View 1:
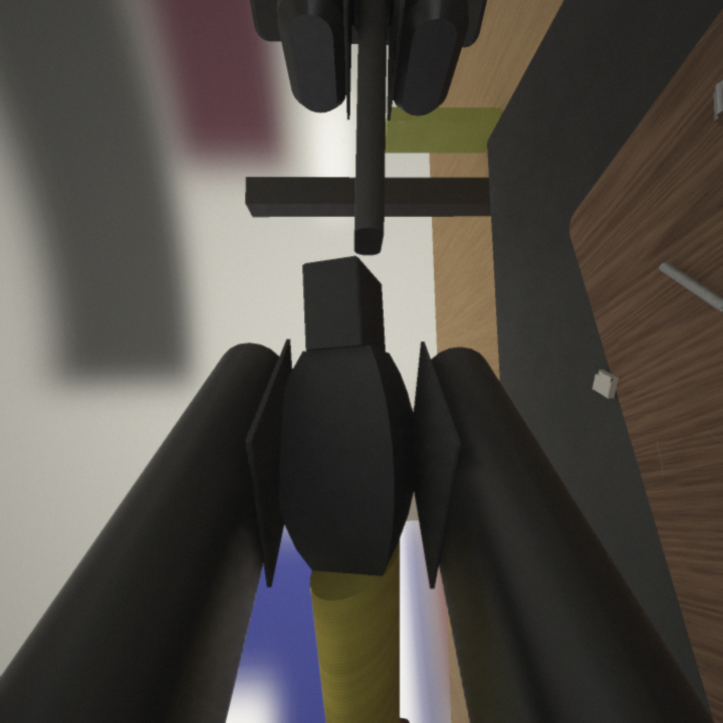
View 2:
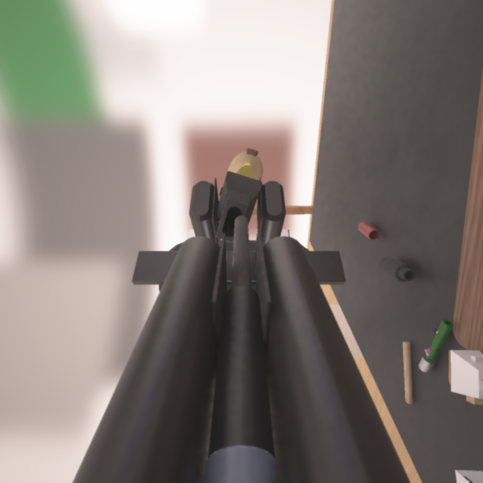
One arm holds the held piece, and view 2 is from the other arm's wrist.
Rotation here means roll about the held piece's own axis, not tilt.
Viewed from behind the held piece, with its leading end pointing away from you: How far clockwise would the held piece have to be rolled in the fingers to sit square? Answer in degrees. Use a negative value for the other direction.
16.8
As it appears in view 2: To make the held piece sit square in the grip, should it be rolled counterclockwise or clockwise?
Counterclockwise
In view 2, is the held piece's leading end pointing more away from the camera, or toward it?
Toward
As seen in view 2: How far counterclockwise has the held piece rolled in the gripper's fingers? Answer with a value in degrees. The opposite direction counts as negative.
-16.8
